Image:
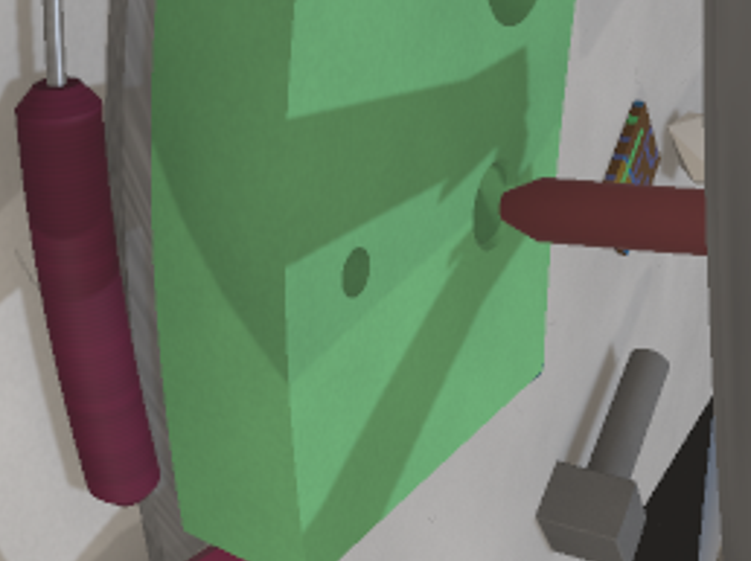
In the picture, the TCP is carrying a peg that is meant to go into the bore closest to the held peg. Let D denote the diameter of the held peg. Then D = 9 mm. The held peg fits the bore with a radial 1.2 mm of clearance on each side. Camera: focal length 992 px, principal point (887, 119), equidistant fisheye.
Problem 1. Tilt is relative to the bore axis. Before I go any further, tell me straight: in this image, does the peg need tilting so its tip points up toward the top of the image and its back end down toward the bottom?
Yes
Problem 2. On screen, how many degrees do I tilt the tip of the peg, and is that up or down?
7°, up
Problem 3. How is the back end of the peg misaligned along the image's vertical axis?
Tilted up
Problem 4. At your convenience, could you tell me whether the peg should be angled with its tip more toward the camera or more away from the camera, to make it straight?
Away
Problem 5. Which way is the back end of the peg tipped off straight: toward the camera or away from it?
The back end is tipped away from the camera.
